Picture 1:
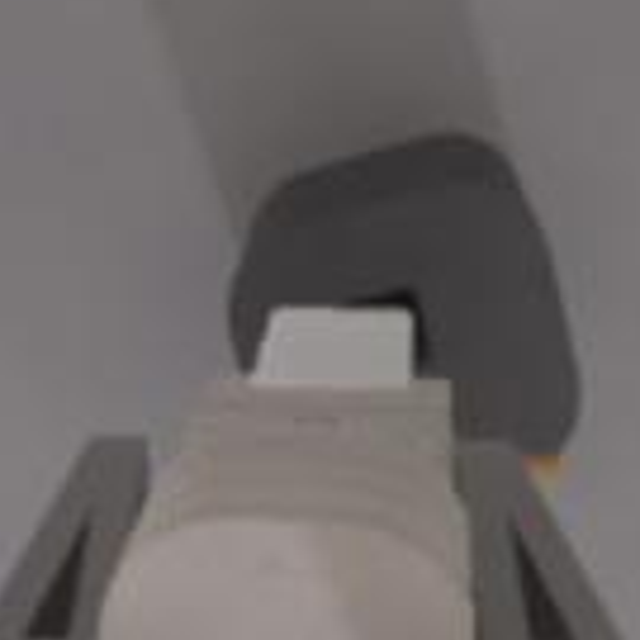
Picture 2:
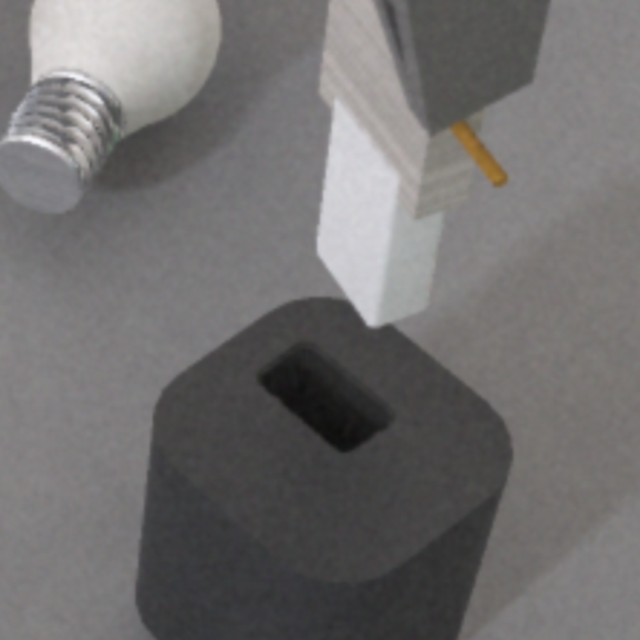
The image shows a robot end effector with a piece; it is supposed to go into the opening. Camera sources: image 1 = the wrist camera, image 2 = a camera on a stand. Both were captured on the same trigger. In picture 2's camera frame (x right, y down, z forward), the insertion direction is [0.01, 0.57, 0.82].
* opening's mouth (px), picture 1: (358, 340)
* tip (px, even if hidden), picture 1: (341, 343)
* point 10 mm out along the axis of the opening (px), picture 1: (357, 367)
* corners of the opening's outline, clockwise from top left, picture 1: (283, 322), (413, 286), (432, 358), (304, 394)
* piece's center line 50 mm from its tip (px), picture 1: (304, 553)
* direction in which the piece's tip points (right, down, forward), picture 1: [0.09, -0.42, 0.90]
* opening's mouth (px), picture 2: (325, 396)
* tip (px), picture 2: (370, 280)
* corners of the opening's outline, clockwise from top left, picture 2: (255, 377), (306, 341), (396, 415), (345, 453)
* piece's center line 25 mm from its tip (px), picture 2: (397, 109)
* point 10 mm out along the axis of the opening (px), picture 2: (336, 339)
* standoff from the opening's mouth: 16.2 mm
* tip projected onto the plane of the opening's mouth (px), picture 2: (350, 374)
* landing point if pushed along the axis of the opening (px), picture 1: (344, 302)
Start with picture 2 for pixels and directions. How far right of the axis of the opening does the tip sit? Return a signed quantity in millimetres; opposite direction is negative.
2.3
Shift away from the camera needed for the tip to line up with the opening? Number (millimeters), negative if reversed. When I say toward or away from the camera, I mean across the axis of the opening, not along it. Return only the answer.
-3.7
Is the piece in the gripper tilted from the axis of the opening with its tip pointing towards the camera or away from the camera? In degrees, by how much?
towards, 1 degree
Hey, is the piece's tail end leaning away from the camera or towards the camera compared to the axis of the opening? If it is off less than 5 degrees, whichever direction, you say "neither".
neither
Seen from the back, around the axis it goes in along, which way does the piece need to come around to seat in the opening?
Counterclockwise
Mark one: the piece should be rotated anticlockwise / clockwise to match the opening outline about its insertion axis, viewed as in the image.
anticlockwise
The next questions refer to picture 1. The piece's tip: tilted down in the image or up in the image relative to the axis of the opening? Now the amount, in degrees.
up, 1 degree
